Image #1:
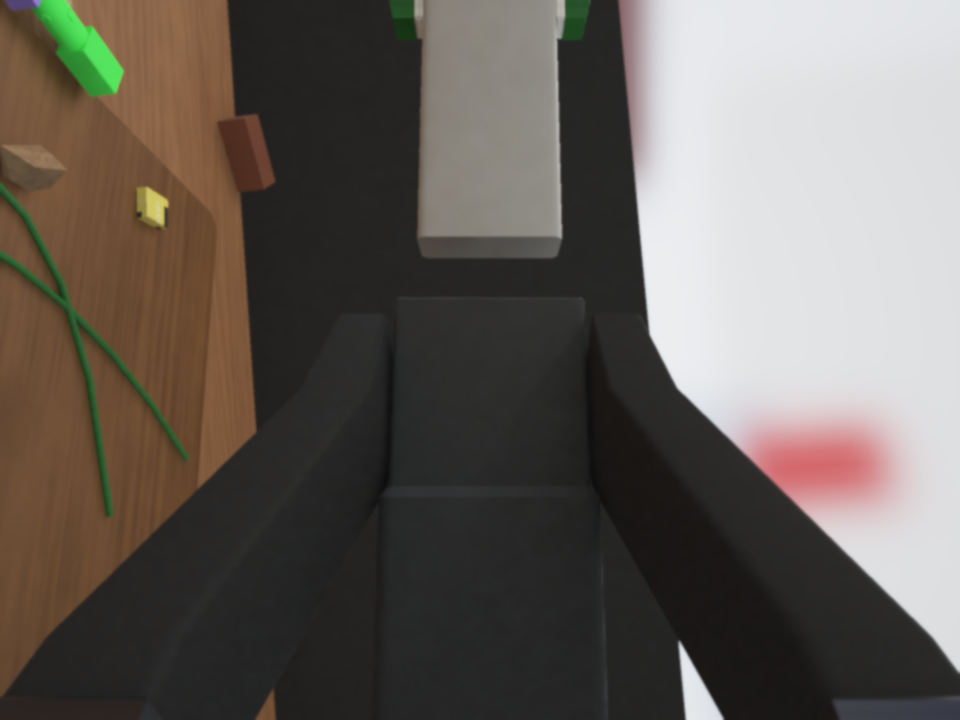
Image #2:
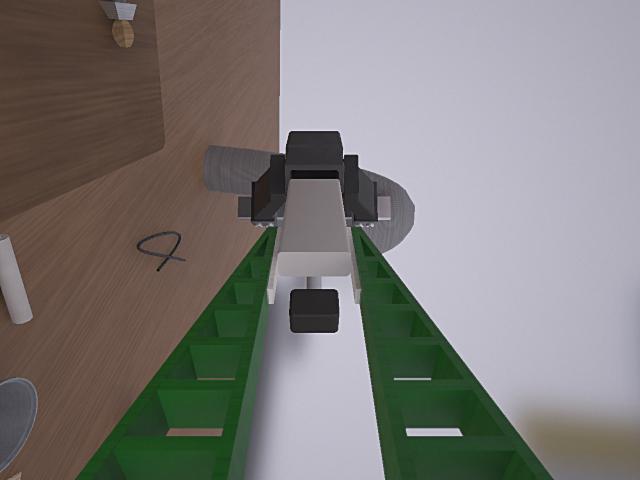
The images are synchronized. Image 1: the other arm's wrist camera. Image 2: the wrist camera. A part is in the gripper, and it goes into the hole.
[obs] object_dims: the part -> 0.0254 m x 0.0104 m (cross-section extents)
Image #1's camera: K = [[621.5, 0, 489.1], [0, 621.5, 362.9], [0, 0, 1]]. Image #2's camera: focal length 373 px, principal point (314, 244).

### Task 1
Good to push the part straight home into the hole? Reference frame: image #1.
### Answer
Yes. It's lined up and straight, so guide it straight in.
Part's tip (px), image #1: (489, 247)
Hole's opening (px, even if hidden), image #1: (489, 310)
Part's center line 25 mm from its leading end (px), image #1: (489, 123)
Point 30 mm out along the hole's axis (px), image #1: (489, 156)
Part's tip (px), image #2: (314, 188)
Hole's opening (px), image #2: (314, 179)
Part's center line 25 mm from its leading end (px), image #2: (314, 210)
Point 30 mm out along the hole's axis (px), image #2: (314, 203)
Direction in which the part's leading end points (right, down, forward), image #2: [0.00, -0.52, 0.86]
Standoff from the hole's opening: 11.9 mm
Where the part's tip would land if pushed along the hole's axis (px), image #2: (314, 179)
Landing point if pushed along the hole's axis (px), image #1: (489, 310)
